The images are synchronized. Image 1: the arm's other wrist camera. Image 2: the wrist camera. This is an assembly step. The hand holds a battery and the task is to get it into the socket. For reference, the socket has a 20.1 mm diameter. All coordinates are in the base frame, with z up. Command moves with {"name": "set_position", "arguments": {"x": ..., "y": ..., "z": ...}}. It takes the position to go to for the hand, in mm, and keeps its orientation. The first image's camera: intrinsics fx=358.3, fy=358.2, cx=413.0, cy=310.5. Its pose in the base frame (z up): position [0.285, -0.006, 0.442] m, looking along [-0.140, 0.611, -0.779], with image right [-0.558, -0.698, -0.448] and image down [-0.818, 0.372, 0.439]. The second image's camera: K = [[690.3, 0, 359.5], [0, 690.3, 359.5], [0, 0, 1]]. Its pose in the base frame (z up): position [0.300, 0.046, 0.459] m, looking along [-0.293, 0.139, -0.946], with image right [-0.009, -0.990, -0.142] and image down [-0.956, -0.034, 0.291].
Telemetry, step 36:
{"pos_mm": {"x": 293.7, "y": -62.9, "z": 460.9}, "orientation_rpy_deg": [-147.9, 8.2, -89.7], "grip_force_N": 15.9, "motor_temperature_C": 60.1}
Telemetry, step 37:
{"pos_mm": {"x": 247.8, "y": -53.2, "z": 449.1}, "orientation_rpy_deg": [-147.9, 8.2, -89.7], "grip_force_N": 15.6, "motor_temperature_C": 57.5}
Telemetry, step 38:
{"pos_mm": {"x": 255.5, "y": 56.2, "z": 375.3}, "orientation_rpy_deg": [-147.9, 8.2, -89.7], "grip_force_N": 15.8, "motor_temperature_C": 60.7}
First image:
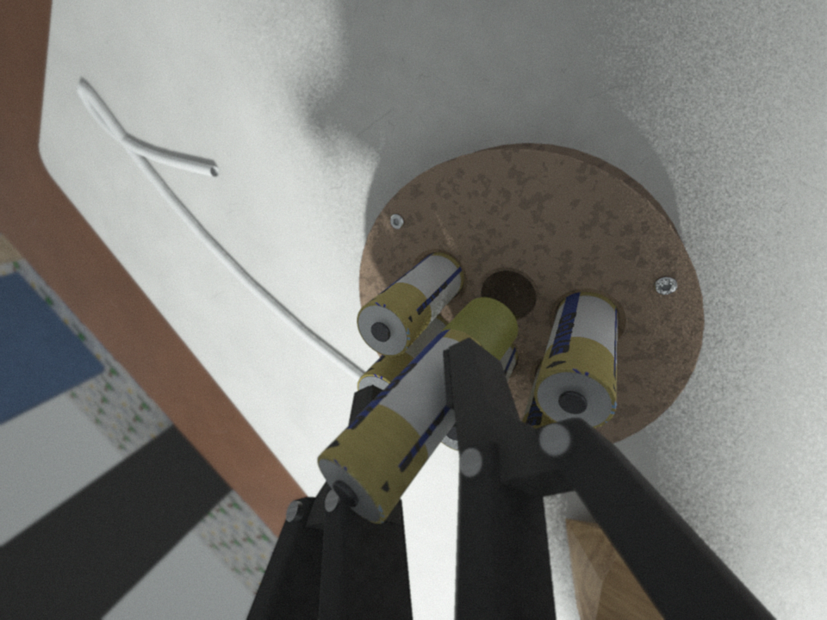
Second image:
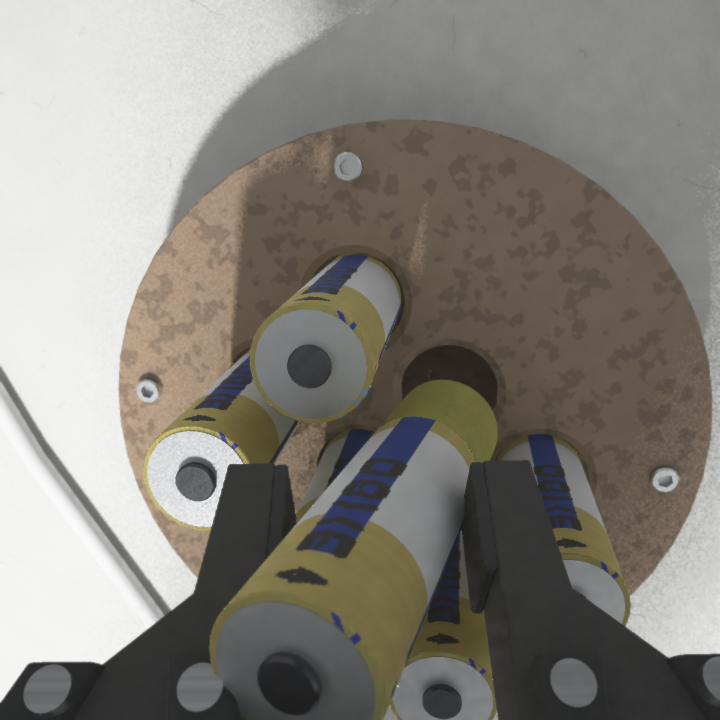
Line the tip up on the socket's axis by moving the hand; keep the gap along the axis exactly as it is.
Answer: {"name": "set_position", "arguments": {"x": 255.1, "y": 56.2, "z": 375.3}}

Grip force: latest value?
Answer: 15.8 N
